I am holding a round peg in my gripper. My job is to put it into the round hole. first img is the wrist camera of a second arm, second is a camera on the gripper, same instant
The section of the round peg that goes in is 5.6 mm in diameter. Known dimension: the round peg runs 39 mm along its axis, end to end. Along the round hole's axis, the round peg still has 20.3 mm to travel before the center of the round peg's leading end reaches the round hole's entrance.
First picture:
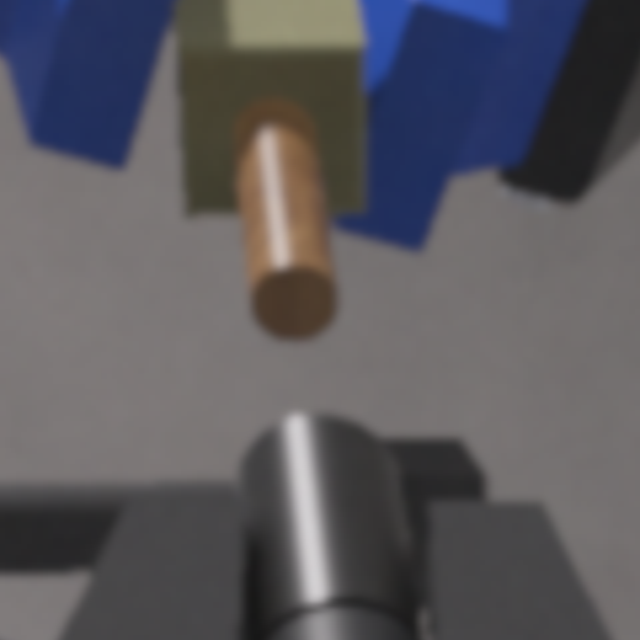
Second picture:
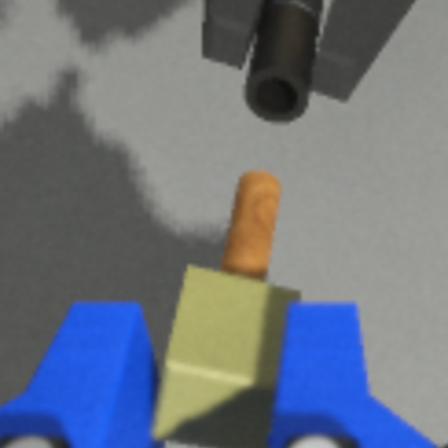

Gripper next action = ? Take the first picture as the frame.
It's lined up and straight, so slide it straight in.
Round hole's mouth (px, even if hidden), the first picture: [317, 482]
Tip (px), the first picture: [294, 303]
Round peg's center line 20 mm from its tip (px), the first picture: [276, 157]
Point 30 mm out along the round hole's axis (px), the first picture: [285, 228]
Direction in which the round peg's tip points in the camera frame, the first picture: [0.15, 0.62, -0.77]
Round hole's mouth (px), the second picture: [276, 96]
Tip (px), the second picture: [259, 187]
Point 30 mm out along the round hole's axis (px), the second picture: [250, 237]
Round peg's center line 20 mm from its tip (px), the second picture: [239, 295]
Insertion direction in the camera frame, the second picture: [0.01, -0.74, 0.67]
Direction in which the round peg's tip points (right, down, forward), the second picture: [0.01, -0.74, 0.67]
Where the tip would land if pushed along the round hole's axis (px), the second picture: [276, 96]
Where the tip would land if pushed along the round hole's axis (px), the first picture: [317, 482]
